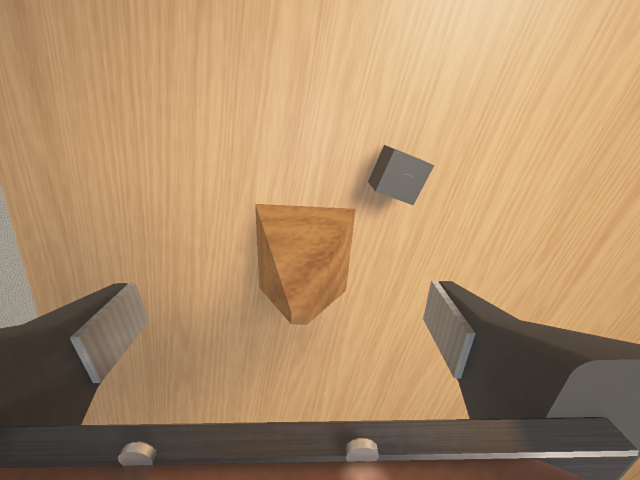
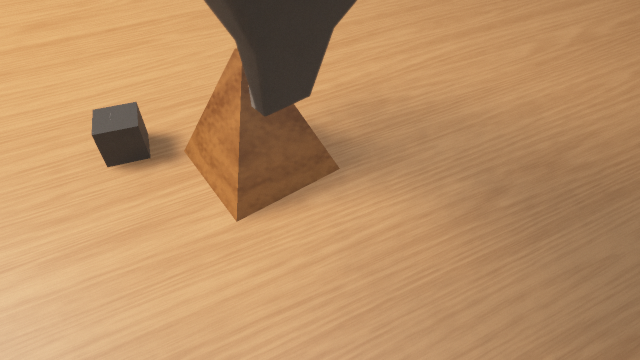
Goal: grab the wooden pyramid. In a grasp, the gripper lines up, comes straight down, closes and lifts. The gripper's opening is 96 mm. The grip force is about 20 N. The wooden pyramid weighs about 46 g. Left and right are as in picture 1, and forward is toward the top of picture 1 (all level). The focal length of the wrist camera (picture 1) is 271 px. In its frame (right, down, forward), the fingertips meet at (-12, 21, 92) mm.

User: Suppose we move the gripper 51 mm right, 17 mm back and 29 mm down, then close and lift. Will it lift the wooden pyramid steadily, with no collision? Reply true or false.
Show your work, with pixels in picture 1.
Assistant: Open fingertips: (300, 291) and (505, 290)
Their height above the table: 46 mm
Way in: a finger hits the wooden pyramid at (297, 312).
Answer: false

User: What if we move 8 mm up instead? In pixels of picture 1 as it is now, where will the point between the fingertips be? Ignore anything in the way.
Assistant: (283, 316)

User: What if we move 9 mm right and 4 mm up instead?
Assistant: (311, 309)

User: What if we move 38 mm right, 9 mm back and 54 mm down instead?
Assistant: (367, 250)

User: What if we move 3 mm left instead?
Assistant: (278, 301)

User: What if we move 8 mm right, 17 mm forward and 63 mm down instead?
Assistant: (310, 199)

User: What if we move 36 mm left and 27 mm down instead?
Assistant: (208, 262)

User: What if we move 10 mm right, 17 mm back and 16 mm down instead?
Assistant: (316, 310)
